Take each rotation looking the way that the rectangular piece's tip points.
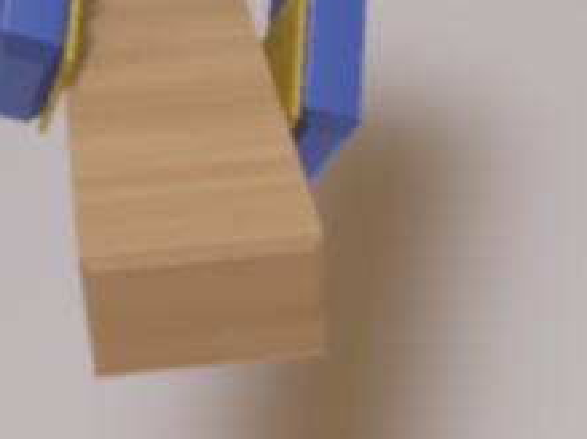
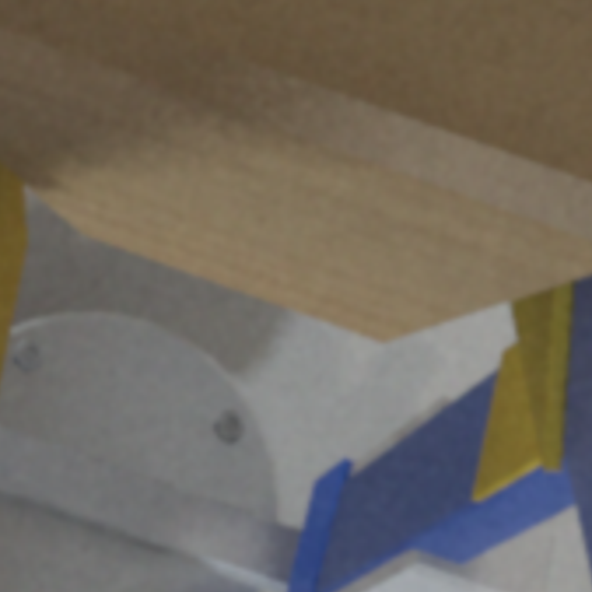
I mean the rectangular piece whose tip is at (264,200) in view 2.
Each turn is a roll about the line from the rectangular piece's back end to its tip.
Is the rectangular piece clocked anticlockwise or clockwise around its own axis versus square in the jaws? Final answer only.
clockwise

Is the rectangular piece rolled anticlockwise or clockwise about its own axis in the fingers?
clockwise
